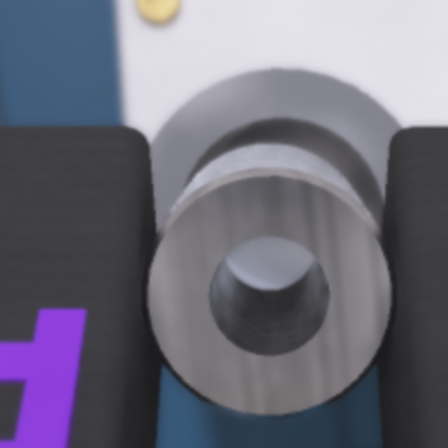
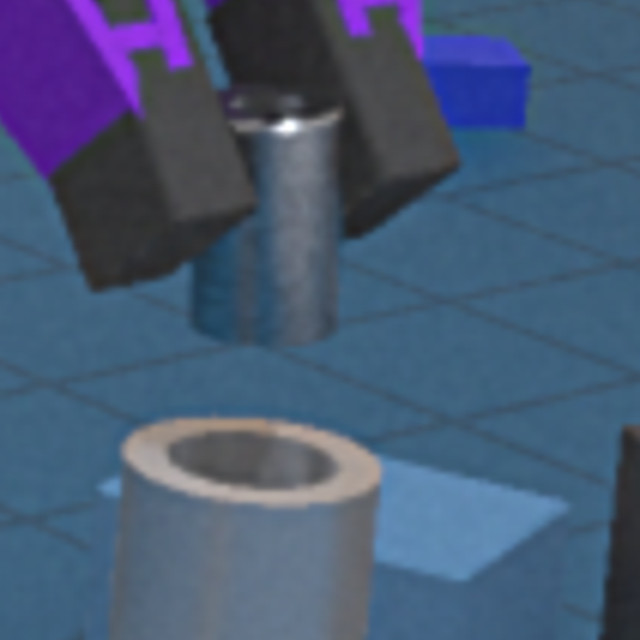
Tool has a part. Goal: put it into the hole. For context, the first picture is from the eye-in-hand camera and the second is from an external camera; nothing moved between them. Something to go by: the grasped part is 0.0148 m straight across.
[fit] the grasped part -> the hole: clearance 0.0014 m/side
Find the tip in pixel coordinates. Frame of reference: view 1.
(269,243)

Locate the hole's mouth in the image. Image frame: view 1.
(281,222)

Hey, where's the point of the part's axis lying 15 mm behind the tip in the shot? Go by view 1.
(269,275)

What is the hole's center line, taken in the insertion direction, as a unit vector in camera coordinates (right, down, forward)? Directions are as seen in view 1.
[0.07, -0.15, 0.99]

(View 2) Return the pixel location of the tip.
(264,323)

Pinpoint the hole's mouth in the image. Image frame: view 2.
(252,459)

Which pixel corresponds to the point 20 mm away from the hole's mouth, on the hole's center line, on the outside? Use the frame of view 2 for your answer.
(269,271)

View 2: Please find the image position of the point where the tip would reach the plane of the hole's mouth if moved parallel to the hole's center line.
(252,459)

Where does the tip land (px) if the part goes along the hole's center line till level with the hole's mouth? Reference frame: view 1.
(281,224)

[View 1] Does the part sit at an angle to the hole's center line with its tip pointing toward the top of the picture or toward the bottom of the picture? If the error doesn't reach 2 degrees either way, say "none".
none

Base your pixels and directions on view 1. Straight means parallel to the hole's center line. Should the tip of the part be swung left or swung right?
It should be swung right.

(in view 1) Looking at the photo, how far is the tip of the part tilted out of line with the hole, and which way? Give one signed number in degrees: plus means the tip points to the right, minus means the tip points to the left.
-4°
